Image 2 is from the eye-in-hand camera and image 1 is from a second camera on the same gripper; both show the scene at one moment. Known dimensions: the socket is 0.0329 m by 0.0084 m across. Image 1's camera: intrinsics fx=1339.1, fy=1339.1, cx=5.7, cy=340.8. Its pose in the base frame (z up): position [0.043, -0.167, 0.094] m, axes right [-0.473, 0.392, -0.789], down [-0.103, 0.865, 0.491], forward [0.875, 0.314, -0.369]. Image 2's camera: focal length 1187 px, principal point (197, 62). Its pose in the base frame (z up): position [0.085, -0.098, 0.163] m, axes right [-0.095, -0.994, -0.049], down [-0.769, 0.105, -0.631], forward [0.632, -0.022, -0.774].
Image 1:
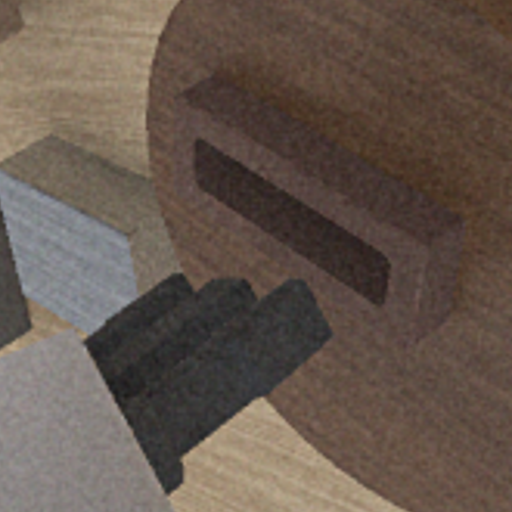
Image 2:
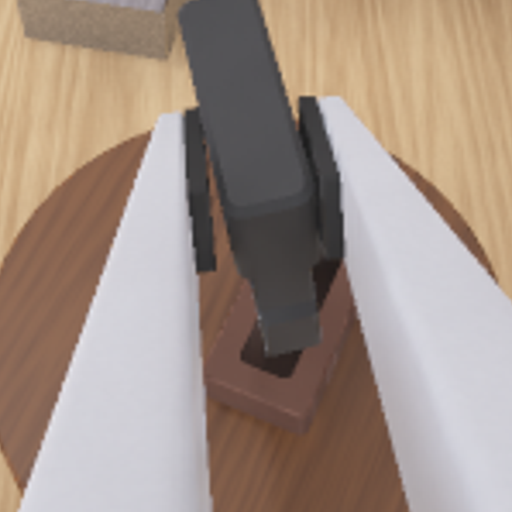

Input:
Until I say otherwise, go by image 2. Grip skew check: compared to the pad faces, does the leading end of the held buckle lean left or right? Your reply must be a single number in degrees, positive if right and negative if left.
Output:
4
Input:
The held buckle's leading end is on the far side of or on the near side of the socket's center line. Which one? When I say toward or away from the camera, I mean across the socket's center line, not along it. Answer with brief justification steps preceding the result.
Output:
Image 2: leading end at (272, 263), socket at (304, 280)
Image 1: leading end at (247, 302), socket at (285, 218)
Let g be the gap along the axis, d the offset away from image 2's camera, and s the offset to the right in image 2
s ≈ -4.8 mm
In image 2 it looks 2.2 mm out along the axis: 0.48 g + 0.88 d + 0.02 s = 2.2
In image 1 it looks 9.2 mm out along the axis: 0.83 g + 0.48 d - 0.29 s = 9.2
Solving: g = 11.5 mm, d = -3.7 mm
So: near side
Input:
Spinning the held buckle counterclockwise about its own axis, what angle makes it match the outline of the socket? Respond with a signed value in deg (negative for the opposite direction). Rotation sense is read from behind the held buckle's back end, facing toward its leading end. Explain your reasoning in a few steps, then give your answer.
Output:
Across its leading end, its midline runs from (246, 269) to (299, 257)
Matched to the socket, that would run from (248, 255) to (297, 271)
So it's rolled about 35° counterclockwise
So: -35
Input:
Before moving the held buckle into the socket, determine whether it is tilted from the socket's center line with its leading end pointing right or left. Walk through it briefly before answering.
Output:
Leading end at (272, 263)
30 mm back along its center line: (248, 137)
If it were straight, that would be at (272, 145)
The difference has a component of 24.2 px left
At about 7.84 px/mm, that's 24.2 / 7.84 = 3.1 mm
Its back end leans asin(3.1 / 30) = 6° that way, so its leading end points right
So: right
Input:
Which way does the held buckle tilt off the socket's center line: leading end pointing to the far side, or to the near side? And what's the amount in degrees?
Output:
3° to the near side
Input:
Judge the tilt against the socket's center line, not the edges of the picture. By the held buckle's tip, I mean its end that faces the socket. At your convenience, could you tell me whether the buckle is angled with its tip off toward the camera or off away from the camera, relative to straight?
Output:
Toward
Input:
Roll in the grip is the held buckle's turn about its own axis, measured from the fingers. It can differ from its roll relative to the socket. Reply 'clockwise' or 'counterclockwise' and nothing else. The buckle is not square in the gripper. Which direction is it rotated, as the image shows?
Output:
counterclockwise
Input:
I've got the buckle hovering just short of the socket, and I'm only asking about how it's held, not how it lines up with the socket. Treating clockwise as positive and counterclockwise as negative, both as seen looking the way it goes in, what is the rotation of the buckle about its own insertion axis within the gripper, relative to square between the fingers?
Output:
-6°
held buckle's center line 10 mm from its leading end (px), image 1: (186, 349)
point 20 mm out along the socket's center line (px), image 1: (165, 295)
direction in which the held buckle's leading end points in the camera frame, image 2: [0.15, 0.66, 0.73]
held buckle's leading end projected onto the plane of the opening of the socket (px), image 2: (272, 301)
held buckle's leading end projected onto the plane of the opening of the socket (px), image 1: (315, 257)
